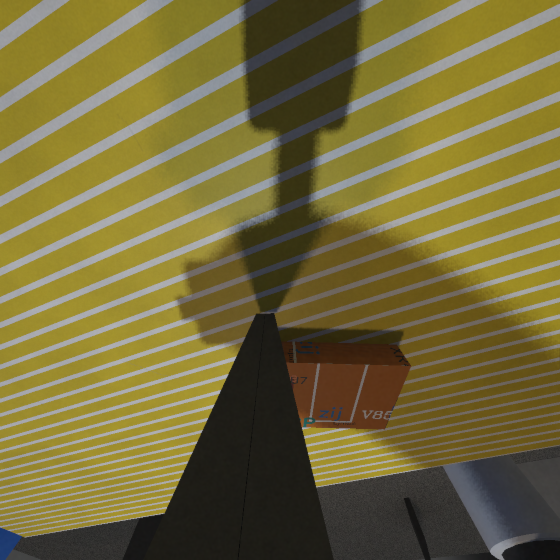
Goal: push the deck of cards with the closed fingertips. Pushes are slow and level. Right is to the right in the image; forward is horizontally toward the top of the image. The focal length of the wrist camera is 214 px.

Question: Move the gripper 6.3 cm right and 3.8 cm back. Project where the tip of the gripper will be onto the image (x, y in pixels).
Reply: [366, 370]

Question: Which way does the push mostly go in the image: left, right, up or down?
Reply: right

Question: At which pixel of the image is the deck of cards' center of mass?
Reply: [326, 387]

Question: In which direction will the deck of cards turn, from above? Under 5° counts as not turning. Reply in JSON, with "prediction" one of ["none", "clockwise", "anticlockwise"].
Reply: {"prediction": "clockwise"}
